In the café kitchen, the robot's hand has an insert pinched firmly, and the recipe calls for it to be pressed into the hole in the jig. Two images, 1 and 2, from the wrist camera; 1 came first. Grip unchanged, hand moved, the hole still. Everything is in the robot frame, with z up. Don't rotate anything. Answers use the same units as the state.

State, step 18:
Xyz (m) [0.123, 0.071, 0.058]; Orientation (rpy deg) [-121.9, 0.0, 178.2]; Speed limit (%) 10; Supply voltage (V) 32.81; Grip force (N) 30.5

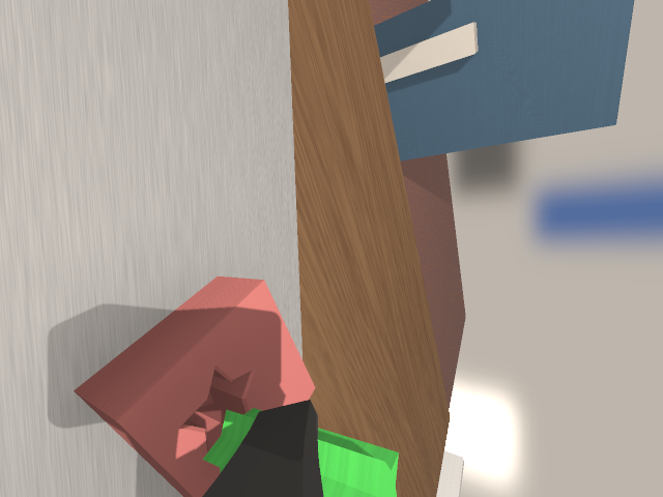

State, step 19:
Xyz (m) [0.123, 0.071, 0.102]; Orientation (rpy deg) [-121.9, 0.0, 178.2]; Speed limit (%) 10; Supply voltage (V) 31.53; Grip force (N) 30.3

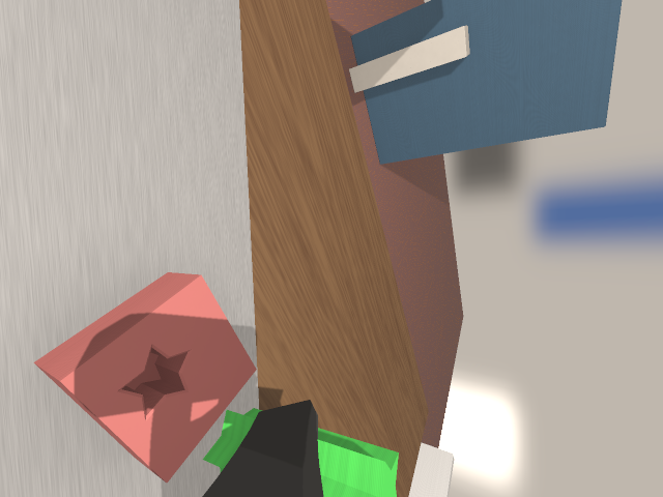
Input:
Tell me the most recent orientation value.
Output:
[-121.9, 0.0, 178.2]
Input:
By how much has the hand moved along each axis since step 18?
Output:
[0.000, 0.000, 0.044]
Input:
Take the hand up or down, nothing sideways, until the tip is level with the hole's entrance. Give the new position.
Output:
[0.123, 0.071, 0.056]
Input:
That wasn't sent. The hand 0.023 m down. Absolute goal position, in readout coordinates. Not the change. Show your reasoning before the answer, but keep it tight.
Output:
Now at [0.123, 0.071, 0.102]
Move by [0.000, 0.000, -0.023]
x: 0.123 + 0.000 = 0.123
y: 0.071 + 0.000 = 0.071
z: 0.102 - 0.023 = 0.079
Answer: [0.123, 0.071, 0.079]
